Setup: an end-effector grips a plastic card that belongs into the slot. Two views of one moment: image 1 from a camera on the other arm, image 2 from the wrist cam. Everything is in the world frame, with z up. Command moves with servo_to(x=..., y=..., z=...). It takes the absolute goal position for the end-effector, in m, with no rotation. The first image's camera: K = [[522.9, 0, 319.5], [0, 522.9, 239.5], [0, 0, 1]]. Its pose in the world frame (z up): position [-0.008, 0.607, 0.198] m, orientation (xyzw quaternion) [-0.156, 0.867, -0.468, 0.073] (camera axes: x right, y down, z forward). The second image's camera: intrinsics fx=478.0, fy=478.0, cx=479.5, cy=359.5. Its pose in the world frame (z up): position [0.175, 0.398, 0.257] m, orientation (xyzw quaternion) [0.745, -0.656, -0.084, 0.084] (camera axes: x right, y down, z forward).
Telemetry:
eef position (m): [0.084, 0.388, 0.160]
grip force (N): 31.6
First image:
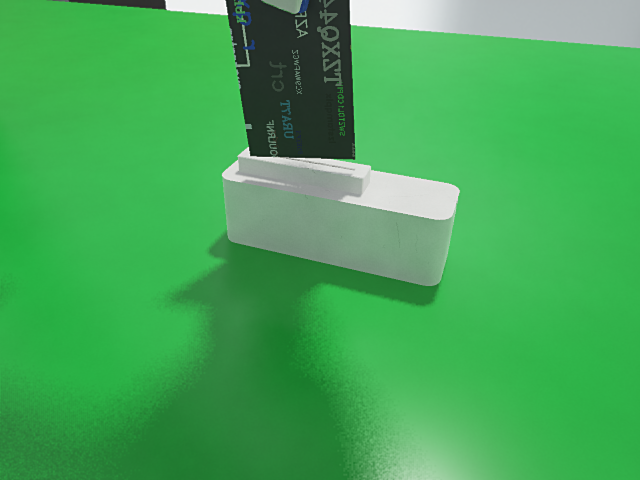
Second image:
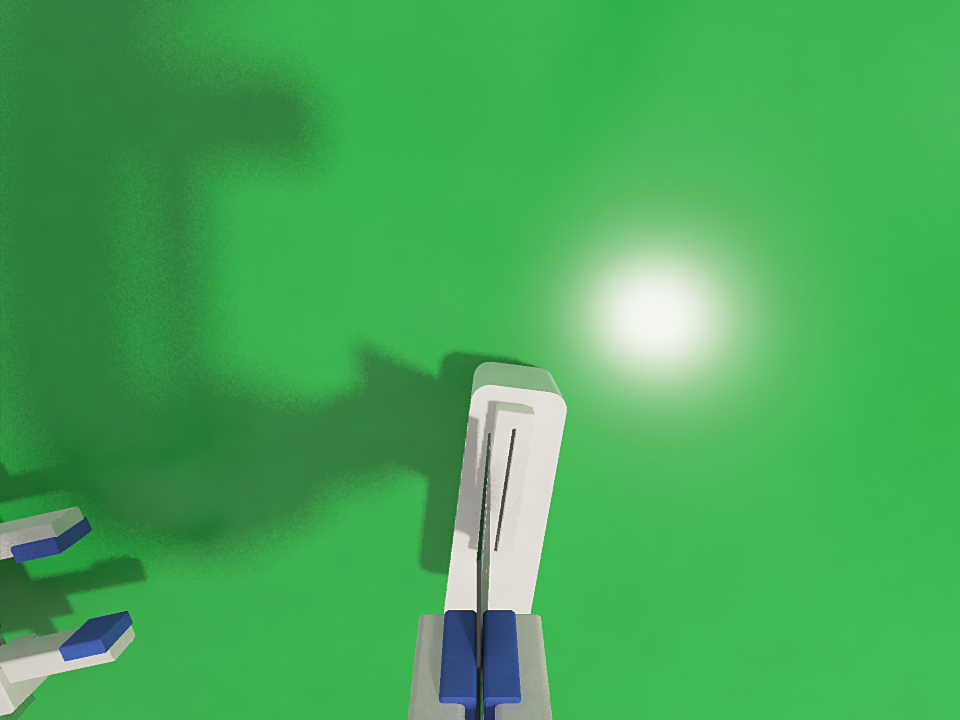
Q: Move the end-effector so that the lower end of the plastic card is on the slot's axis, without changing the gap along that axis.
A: servo_to(x=0.085, y=0.382, z=0.160)
